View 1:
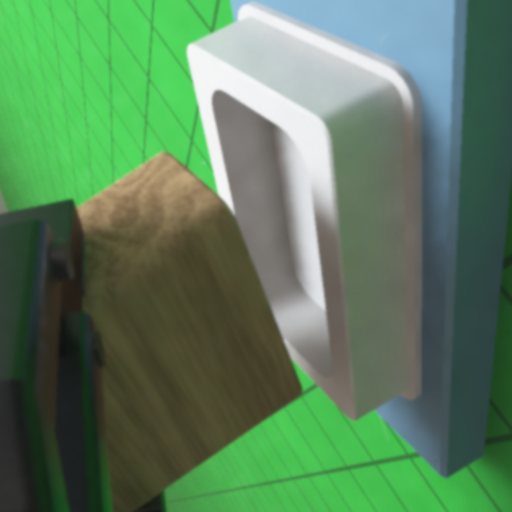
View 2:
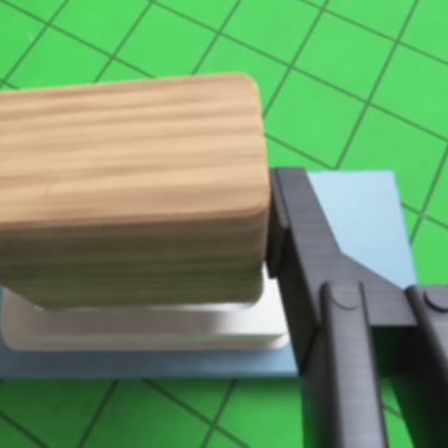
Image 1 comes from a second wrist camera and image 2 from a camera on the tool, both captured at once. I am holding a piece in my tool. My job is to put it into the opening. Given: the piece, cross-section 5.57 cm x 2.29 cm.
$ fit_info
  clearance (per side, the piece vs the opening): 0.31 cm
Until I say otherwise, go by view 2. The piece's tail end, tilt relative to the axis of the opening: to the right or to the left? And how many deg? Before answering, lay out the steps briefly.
Leading end at [143, 258]
50 mm back along its center line: [104, 195]
If it were straight, that would be at [141, 193]
The difference has a component of 36.6 px to the left
At about 5.54 px/mm, that's 36.6 / 5.54 = 6.6 mm
Its tail end leans asin(6.6 / 50) = 8° that way, so its leading end points to the right
Answer: left, 8 deg

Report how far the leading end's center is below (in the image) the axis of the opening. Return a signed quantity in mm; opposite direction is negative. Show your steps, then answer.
Leading end at [143, 258], opening at [143, 252]
Gap along the axis ≈ 10.3 mm
Pushed straight in, it lands at [144, 267]
Its miss has a component of 14.7 px toward the bottom of the picture
Scale that way ≈ 3.86 px/mm
Offset = 14.7 / 3.86 = 3.8 mm
Answer: 3.8

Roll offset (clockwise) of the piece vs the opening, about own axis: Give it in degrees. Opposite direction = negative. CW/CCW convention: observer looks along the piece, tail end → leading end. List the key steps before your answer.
Across its leading end, its midline runs from [38, 262] to [254, 253]
Matched to the opening, that would run from [38, 262] to [254, 253]
So it's rolled about 0°
Answer: 0

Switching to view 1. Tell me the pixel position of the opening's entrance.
[274, 243]

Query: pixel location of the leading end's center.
[239, 278]

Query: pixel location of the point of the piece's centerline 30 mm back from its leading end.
[105, 369]

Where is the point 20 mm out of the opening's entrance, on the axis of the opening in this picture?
[184, 291]

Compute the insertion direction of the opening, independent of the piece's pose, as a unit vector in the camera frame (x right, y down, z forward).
[0.88, -0.46, 0.13]

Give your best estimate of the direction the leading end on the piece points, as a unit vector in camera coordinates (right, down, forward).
[0.83, -0.55, 0.05]

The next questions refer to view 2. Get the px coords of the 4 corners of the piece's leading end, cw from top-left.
[40, 221], [250, 210], [259, 299], [35, 306]

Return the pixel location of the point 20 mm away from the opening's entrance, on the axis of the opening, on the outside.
[142, 232]

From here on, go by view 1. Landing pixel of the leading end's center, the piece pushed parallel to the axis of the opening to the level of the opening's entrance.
[285, 253]

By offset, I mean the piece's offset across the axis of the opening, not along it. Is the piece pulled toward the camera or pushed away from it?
pulled
